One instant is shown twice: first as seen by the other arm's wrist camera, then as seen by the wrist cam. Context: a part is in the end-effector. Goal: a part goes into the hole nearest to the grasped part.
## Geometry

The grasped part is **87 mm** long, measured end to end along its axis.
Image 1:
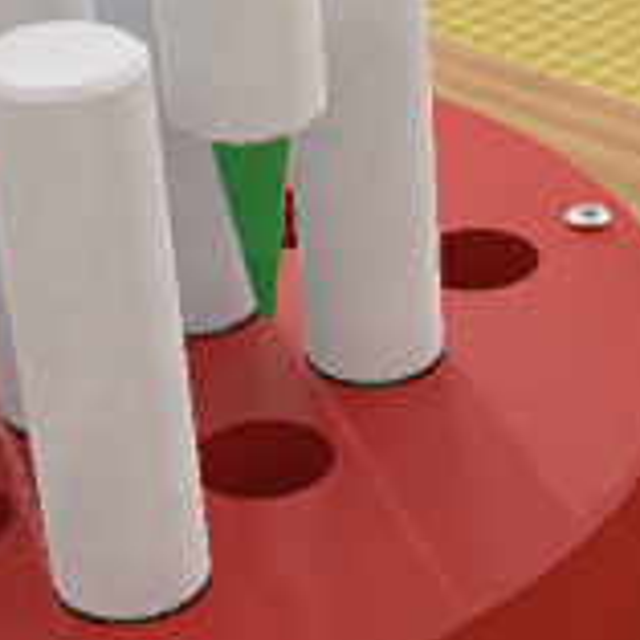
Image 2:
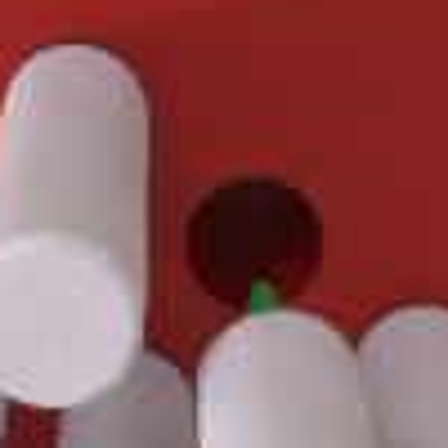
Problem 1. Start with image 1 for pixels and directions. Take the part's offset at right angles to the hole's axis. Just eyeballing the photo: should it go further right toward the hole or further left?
It should go further left.
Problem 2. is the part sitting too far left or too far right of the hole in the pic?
too far right
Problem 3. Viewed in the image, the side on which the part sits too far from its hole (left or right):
Right
